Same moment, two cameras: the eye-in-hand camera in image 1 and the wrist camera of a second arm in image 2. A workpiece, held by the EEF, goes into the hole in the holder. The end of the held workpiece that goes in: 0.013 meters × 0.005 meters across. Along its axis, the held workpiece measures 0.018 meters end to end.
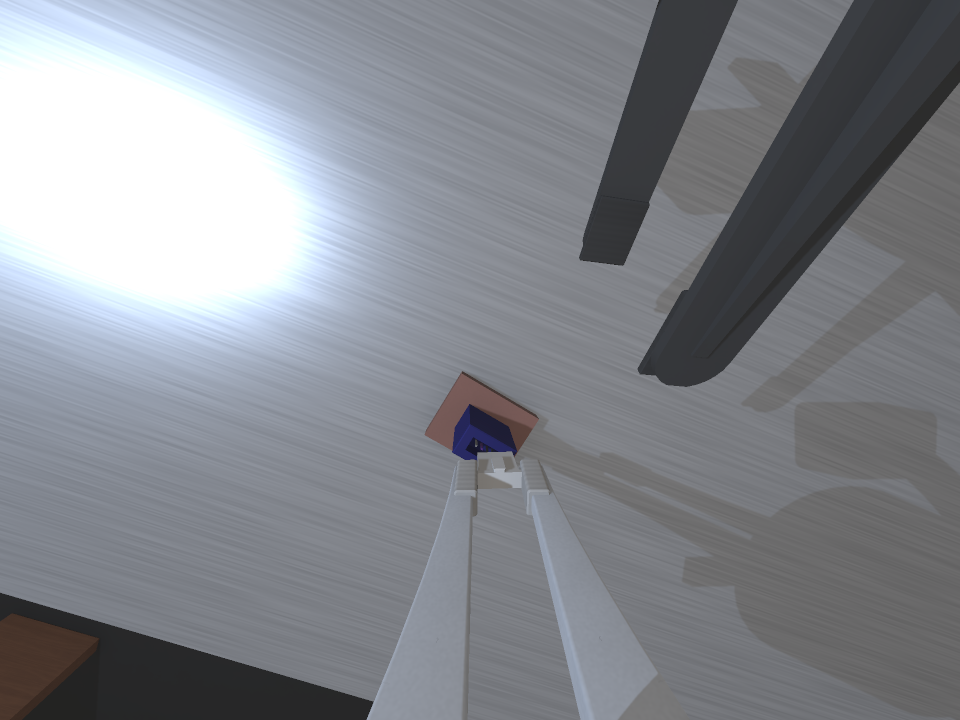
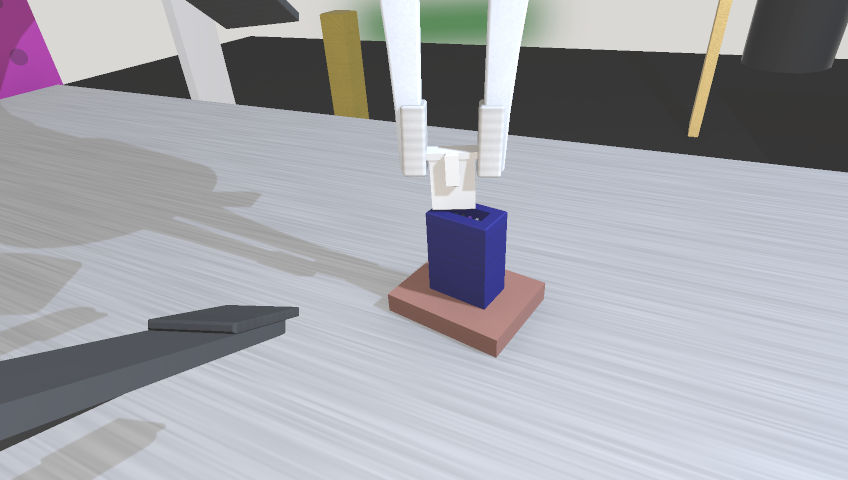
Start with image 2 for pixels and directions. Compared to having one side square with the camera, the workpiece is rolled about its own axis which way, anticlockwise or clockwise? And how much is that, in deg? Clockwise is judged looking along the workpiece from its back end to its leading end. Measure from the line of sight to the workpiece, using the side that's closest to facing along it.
3° clockwise
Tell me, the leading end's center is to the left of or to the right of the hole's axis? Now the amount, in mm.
3.6 mm left
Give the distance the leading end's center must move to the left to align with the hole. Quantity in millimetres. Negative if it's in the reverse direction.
-3.6
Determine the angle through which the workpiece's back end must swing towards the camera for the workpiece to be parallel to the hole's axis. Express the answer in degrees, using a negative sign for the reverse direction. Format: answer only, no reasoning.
-1
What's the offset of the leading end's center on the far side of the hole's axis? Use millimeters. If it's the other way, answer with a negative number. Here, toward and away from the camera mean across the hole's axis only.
2.1
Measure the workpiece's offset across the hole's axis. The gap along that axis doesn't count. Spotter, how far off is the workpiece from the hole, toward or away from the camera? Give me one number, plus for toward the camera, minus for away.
-2.1 mm
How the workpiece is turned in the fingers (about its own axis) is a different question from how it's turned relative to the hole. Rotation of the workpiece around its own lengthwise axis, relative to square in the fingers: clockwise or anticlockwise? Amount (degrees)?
0°
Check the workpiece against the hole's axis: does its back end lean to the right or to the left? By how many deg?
1° left
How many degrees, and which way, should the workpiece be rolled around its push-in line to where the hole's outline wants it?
32° clockwise.
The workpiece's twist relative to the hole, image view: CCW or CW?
CCW
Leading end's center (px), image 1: [494, 458]
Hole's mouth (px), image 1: [484, 452]
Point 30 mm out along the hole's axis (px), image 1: [489, 492]
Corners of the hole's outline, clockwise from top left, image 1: [473, 437], [504, 454], [496, 467], [465, 449]
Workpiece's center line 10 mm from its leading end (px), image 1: [497, 469]
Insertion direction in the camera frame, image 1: [-0.03, -0.15, 0.99]
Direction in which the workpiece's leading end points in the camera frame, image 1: [-0.05, -0.14, 0.99]
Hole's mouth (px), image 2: [466, 211]
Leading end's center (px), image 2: [454, 206]
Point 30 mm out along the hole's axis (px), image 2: [465, 113]
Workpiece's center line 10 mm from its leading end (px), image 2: [452, 176]
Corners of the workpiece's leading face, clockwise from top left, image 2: [433, 202], [475, 201], [475, 209], [432, 210]
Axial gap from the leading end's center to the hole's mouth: 0.8 mm
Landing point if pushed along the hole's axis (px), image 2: [454, 208]
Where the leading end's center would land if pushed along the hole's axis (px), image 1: [494, 457]
